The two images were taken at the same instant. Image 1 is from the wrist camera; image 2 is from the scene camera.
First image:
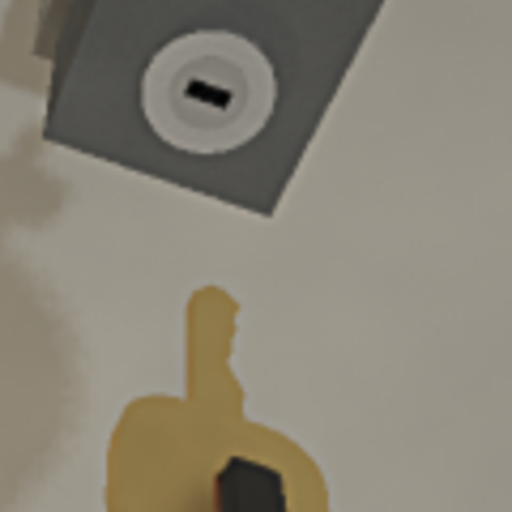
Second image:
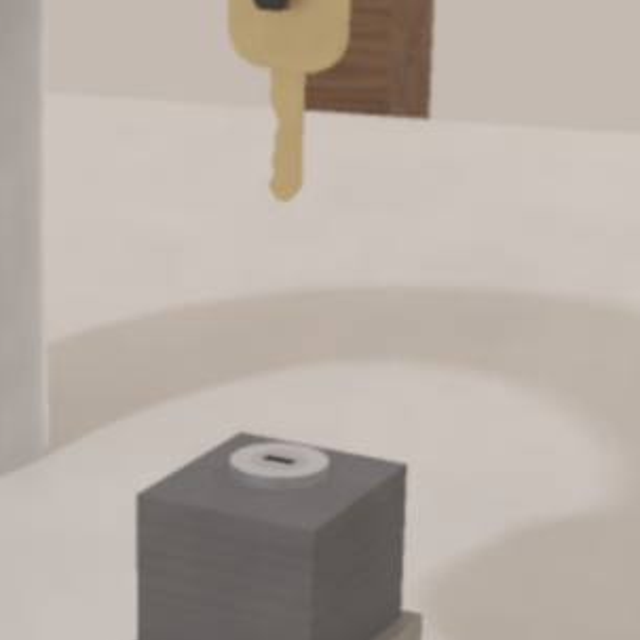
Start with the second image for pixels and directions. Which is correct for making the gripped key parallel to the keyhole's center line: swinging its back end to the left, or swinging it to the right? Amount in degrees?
0 degrees
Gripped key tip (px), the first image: [213, 294]
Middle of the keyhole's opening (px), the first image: [208, 93]
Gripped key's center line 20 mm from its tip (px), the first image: [215, 387]
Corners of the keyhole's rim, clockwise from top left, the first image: [191, 77], [233, 92], [225, 109], [183, 94]
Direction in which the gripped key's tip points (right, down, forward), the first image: [0.09, -0.65, 0.76]
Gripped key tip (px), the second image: [284, 199]
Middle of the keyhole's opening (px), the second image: [279, 459]
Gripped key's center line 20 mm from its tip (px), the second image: [286, 103]
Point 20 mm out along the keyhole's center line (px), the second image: [281, 370]
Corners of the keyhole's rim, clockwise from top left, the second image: [260, 459], [267, 454], [297, 460], [291, 465]
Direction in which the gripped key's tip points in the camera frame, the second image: [-0.03, 0.94, 0.35]
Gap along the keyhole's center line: 56.8 mm
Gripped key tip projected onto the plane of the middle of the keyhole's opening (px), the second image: [279, 459]
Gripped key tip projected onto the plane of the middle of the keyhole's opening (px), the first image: [208, 93]
